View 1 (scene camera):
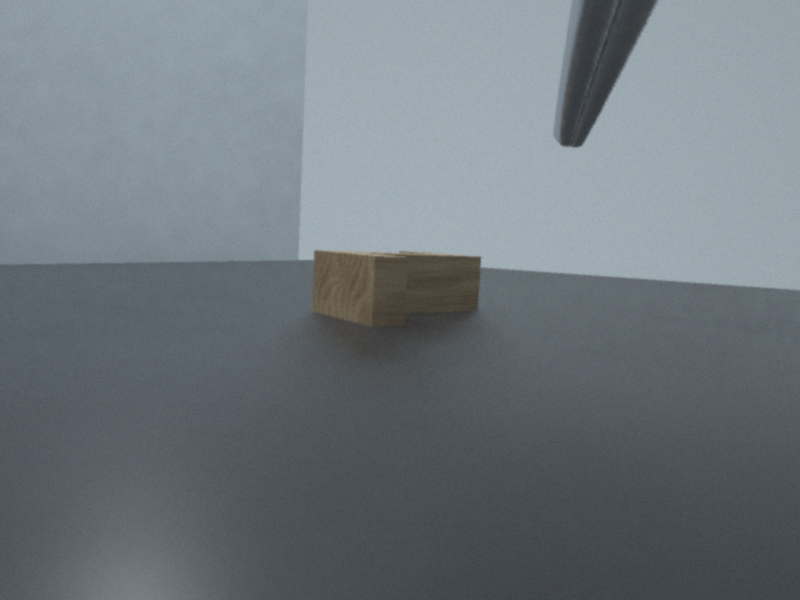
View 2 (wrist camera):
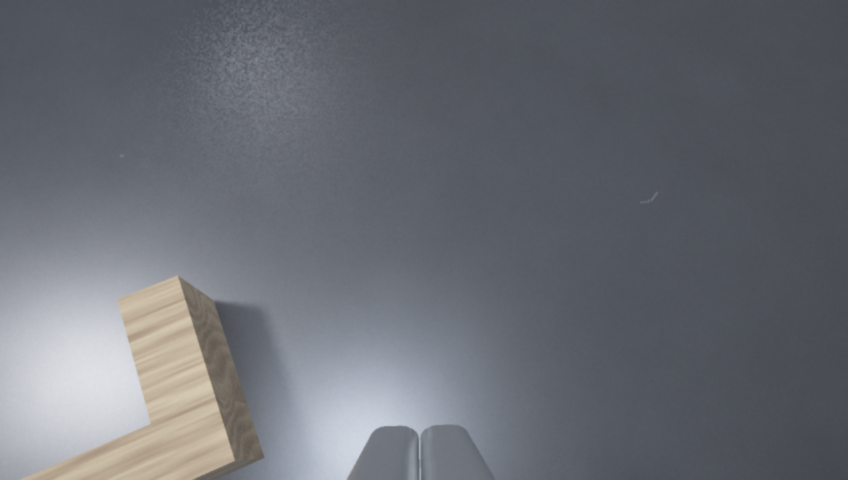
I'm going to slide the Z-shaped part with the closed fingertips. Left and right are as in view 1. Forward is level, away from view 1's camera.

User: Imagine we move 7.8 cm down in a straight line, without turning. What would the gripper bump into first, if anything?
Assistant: Nothing
